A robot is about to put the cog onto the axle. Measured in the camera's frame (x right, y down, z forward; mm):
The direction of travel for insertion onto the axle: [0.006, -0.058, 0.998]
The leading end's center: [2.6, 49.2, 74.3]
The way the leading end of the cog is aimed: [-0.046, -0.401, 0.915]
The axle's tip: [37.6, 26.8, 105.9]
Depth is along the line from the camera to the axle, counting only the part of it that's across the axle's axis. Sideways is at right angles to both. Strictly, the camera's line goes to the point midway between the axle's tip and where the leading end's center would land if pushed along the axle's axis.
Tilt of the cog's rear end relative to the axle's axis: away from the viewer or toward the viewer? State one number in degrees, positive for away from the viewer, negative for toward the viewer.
19.8
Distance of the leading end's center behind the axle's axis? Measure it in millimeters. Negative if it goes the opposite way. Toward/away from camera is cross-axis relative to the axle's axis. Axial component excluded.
4.4
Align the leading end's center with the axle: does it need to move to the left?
no
